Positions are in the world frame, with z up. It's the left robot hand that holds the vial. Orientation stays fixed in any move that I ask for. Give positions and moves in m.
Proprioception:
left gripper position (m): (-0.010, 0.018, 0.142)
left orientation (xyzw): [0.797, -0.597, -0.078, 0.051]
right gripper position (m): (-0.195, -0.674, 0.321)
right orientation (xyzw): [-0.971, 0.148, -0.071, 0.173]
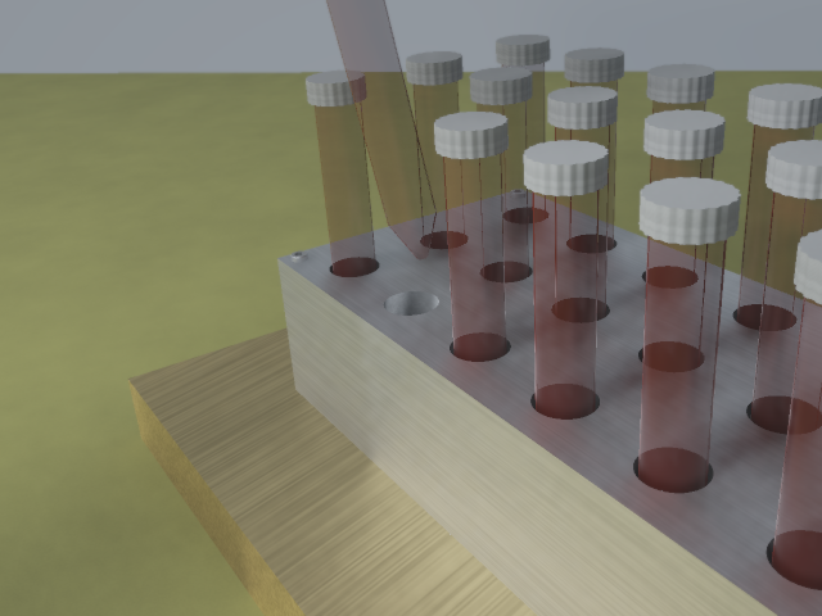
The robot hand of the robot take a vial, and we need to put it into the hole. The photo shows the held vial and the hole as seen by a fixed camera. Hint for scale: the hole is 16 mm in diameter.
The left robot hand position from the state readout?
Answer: (-0.010, 0.018, 0.142)
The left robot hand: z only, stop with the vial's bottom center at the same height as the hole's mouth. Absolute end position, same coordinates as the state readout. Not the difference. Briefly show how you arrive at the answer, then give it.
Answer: Now at (-0.010, 0.018, 0.142)
Move by (0.000, 0.000, -0.015)
x: -0.010 + 0.000 = -0.010
y: 0.018 + 0.000 = 0.018
z: 0.142 - 0.015 = 0.127
Answer: (-0.010, 0.018, 0.127)
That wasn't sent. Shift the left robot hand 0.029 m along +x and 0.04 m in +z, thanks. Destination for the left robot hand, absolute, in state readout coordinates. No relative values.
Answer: (0.019, 0.018, 0.182)
